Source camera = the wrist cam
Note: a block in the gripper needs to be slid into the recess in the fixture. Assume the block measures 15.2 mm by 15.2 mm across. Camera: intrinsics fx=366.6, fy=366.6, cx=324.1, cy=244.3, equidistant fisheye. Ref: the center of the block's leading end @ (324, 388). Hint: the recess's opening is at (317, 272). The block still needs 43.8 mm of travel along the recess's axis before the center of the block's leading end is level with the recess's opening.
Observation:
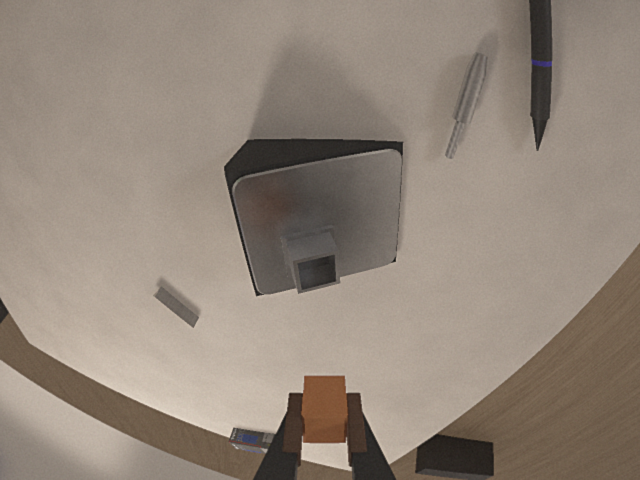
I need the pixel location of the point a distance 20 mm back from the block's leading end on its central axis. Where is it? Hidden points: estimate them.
(324, 426)

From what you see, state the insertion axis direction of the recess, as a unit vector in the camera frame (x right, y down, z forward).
[-0.28, -0.59, 0.76]

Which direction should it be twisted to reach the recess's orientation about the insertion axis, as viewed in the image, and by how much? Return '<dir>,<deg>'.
counterclockwise,6.5

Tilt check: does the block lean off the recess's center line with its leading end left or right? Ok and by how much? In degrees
right, 11.0°

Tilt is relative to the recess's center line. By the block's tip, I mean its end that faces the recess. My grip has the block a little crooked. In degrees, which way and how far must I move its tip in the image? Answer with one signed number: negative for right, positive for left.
11.0°

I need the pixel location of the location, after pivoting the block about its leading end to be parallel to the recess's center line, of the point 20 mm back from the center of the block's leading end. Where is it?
(340, 433)

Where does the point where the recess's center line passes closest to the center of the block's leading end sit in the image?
(350, 353)

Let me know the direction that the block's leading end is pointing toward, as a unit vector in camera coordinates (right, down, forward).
[0.00, -0.34, 0.94]

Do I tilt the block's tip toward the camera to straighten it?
Yes.

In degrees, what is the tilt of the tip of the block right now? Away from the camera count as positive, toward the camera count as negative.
+21.6°

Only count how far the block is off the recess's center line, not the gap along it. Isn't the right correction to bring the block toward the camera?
Yes

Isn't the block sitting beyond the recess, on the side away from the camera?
Yes

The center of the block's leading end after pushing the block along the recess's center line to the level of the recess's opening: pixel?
(298, 308)

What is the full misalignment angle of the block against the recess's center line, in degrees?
24.2°
